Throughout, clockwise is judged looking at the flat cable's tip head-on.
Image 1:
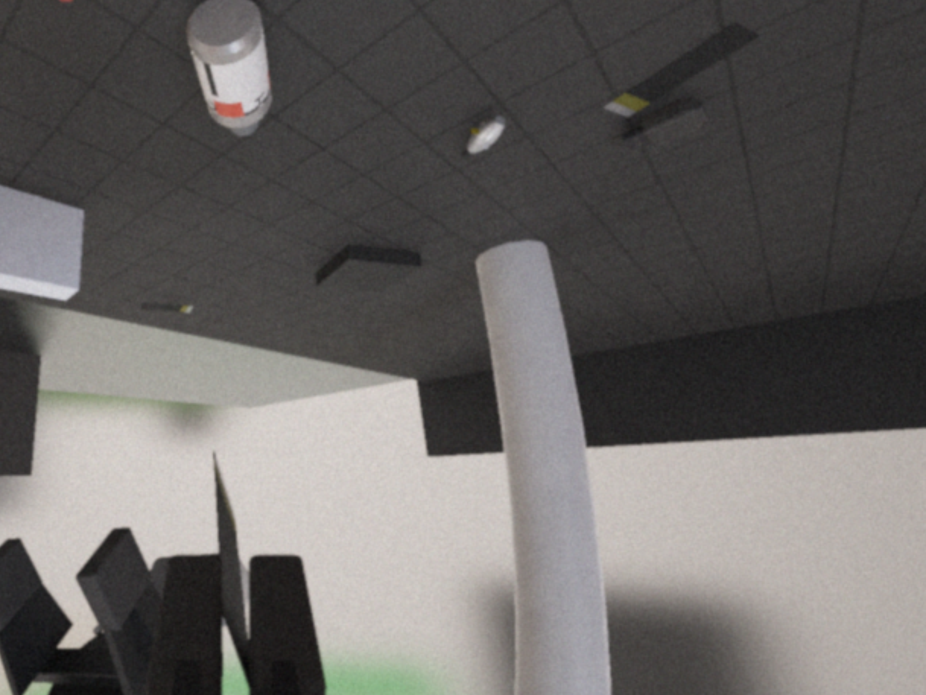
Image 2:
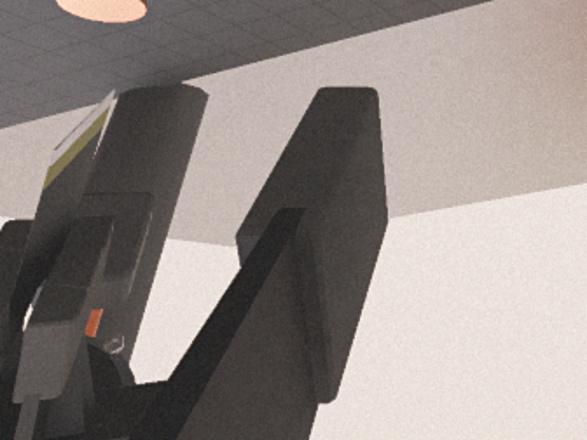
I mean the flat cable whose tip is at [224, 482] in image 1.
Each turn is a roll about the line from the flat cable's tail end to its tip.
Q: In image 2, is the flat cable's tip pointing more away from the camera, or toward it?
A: Toward

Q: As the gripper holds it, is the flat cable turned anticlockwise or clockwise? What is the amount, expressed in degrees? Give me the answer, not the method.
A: Clockwise, 16°
